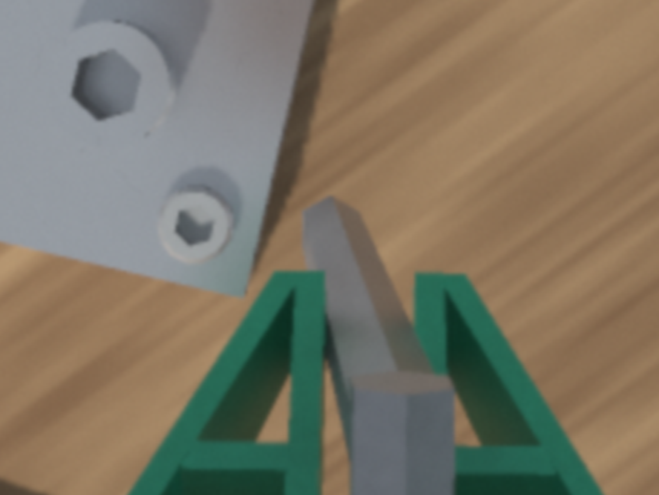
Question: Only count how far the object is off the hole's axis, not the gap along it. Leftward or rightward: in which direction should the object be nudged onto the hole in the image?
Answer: Leftward
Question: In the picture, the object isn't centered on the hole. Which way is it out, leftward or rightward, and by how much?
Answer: Rightward, 19 mm
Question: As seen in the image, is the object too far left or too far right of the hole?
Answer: Too far right
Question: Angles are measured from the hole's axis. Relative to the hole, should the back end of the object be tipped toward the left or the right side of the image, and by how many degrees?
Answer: Toward the left side, 4 degrees
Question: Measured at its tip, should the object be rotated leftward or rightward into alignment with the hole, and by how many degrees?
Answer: Rightward, 4°
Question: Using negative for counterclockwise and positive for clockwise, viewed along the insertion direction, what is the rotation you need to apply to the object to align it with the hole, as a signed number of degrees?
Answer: +12°
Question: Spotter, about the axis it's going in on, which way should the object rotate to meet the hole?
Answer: Clockwise
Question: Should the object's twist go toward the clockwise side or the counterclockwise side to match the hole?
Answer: clockwise
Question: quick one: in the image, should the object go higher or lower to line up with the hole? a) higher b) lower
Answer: a
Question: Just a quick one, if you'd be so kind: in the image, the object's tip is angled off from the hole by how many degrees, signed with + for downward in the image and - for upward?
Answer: -2°
